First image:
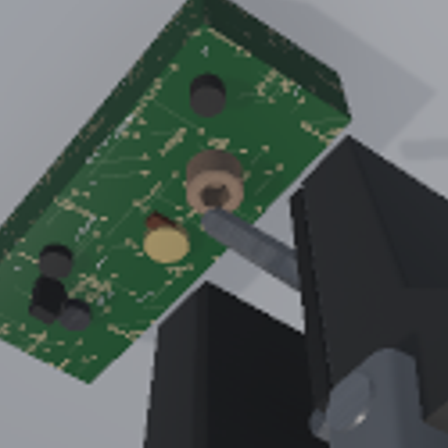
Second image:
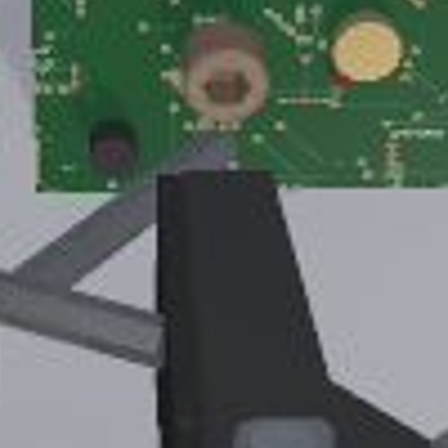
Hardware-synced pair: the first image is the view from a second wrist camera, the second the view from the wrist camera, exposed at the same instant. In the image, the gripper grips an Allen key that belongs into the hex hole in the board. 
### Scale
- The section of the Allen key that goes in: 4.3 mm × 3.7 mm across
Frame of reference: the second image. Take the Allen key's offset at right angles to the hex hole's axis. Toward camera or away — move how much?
1 mm toward the camera.
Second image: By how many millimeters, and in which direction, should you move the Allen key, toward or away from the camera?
1 mm toward the camera
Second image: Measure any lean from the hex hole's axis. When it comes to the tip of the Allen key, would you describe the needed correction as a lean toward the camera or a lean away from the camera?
Toward
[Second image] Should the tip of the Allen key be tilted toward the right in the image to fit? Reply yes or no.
no
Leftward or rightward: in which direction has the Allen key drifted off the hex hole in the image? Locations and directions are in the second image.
Leftward
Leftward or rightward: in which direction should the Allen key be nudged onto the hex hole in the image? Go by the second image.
Rightward
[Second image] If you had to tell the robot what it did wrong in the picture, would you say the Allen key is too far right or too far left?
I'd say it's too far left.
